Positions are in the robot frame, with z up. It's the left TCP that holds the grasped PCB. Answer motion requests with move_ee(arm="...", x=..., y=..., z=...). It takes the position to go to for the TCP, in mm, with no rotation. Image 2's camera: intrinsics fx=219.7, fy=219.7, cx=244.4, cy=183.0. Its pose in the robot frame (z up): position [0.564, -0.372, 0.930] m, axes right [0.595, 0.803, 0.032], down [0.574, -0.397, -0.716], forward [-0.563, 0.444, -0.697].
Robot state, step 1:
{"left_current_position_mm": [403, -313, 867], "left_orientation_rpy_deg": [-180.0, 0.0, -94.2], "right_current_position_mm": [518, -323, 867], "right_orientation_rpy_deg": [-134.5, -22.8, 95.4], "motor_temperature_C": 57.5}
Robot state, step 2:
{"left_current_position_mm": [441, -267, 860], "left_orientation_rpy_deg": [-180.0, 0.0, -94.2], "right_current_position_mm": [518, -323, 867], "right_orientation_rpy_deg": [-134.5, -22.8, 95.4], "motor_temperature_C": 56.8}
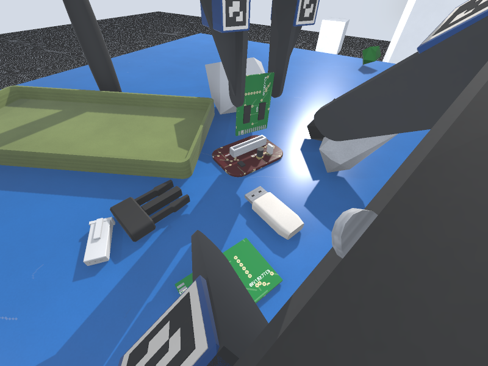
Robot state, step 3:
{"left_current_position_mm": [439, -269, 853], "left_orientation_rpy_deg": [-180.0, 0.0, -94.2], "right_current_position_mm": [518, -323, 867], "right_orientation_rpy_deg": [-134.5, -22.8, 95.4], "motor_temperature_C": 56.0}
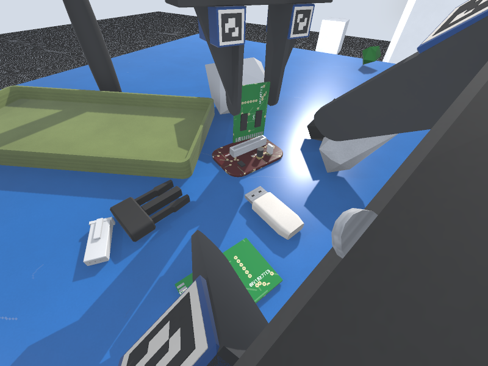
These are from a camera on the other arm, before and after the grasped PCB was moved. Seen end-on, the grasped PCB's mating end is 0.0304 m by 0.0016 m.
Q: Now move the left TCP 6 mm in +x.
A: move_ee(arm="left", x=445, y=-269, z=853)
